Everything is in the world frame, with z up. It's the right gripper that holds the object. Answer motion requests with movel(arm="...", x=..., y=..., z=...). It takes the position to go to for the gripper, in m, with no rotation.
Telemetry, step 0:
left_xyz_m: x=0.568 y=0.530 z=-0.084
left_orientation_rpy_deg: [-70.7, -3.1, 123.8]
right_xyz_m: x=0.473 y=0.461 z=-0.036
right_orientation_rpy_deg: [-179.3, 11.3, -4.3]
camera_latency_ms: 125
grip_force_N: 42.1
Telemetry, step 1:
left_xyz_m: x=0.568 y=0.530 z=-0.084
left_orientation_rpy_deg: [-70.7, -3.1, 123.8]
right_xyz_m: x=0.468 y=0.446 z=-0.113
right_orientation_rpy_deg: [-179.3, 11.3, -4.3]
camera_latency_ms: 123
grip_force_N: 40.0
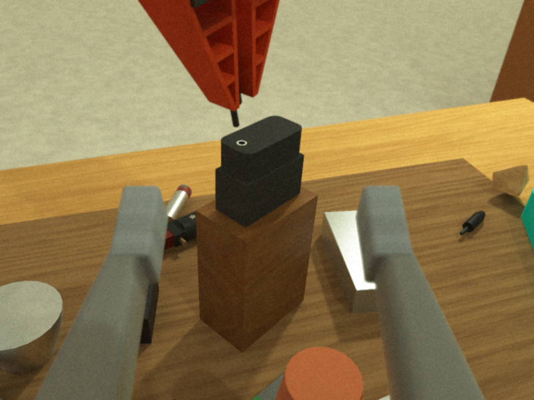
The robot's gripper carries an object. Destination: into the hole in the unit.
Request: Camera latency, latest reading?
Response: 123 ms
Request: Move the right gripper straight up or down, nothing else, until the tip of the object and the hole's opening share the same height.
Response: movel(arm="right", x=0.468, y=0.446, z=-0.125)
